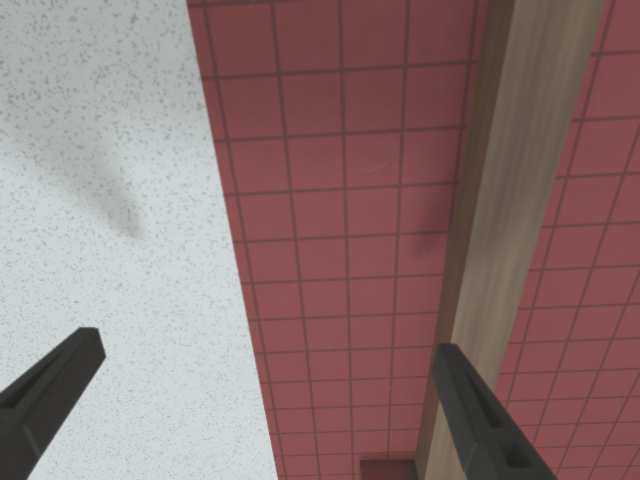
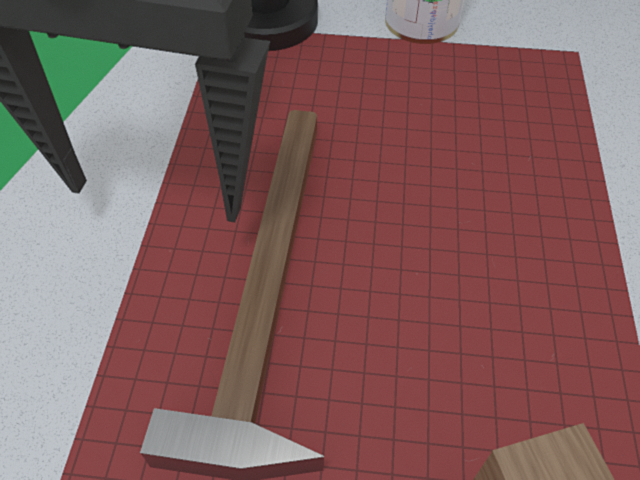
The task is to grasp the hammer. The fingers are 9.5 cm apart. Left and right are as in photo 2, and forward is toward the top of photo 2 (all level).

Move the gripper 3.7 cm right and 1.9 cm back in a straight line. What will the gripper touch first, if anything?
Nothing
